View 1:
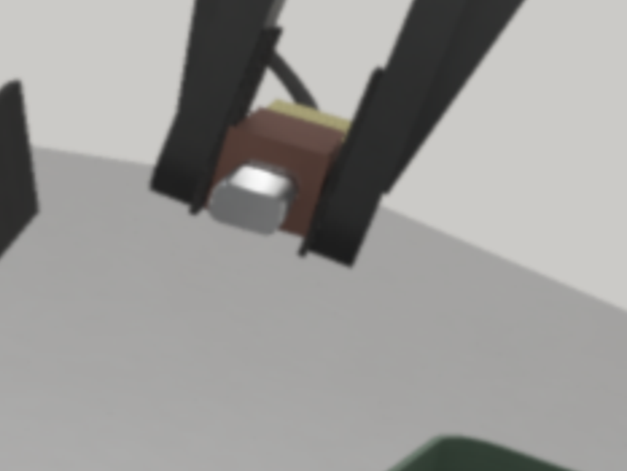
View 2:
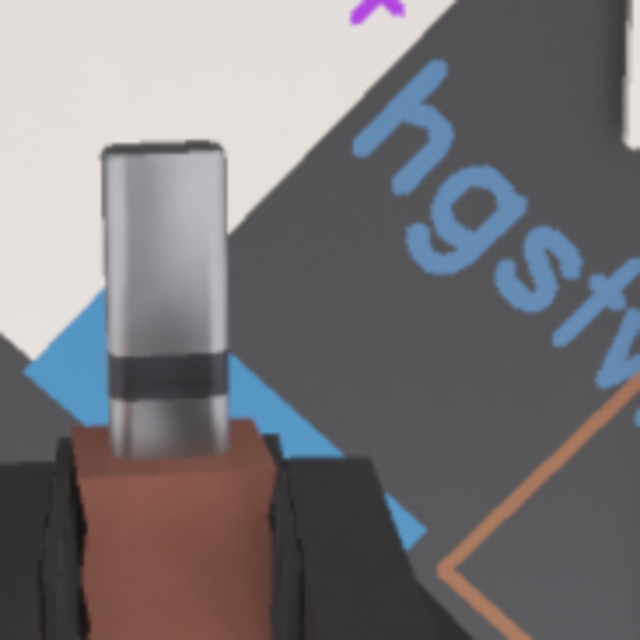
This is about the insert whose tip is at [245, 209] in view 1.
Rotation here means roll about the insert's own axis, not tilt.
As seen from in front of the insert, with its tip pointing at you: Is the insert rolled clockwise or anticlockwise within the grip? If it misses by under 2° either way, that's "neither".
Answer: anticlockwise
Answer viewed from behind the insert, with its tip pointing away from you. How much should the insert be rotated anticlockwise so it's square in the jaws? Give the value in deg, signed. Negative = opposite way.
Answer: 5
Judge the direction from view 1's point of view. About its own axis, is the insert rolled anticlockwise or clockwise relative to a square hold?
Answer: anticlockwise
